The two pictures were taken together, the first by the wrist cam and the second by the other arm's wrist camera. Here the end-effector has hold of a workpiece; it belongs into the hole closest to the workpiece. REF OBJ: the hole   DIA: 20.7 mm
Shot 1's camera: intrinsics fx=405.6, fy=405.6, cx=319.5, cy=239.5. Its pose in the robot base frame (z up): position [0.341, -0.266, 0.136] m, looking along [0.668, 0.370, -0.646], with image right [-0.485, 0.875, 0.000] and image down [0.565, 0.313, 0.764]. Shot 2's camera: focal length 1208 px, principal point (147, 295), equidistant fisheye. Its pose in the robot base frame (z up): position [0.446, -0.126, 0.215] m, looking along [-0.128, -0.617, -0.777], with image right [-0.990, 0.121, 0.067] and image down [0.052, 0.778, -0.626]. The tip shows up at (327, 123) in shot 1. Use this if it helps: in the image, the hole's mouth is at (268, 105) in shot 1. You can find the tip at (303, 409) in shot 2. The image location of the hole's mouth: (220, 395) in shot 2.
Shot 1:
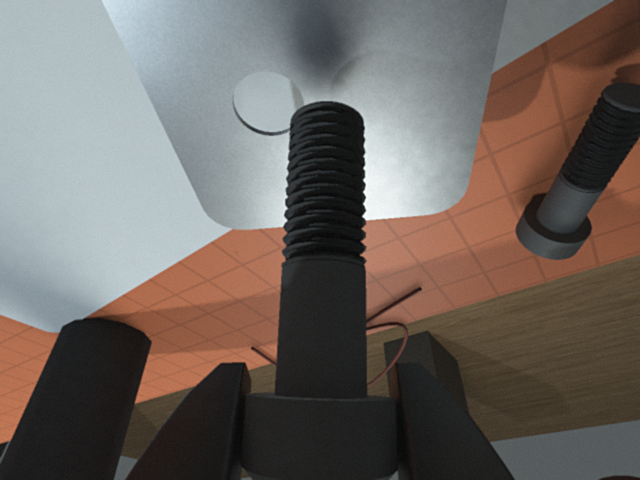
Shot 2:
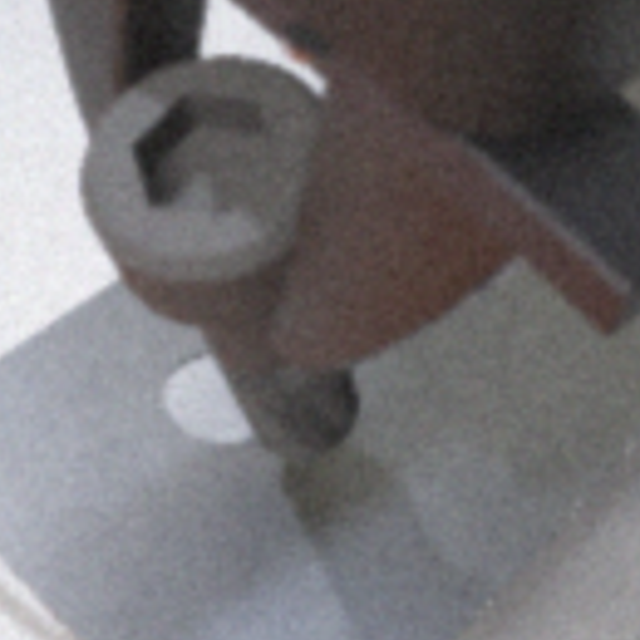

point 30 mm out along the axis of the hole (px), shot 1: (258, 174)
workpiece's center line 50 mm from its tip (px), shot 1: (322, 315)
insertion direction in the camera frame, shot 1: [0.00, -0.76, 0.65]
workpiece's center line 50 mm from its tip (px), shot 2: (252, 277)
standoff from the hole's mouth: 13.6 mm
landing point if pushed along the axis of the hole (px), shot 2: (290, 450)
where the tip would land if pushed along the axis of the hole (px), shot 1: (326, 95)
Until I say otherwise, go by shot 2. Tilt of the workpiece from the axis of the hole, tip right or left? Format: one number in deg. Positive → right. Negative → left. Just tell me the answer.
+15
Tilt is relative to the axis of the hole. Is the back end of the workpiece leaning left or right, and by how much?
Left, 15°
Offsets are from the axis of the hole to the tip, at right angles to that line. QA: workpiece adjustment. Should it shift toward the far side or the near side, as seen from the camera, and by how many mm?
Far side, 8.0 mm
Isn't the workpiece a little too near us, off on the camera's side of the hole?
Yes
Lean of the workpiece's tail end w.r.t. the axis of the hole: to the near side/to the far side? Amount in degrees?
near side, 16°
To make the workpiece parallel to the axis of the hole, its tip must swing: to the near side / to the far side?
near side
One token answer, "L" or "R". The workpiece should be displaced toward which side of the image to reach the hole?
L
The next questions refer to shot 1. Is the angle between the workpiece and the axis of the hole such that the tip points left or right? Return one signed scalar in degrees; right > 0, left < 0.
-1
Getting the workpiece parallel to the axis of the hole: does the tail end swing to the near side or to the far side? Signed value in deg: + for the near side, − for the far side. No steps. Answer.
+22
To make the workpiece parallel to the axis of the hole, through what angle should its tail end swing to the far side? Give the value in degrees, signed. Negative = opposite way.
-22
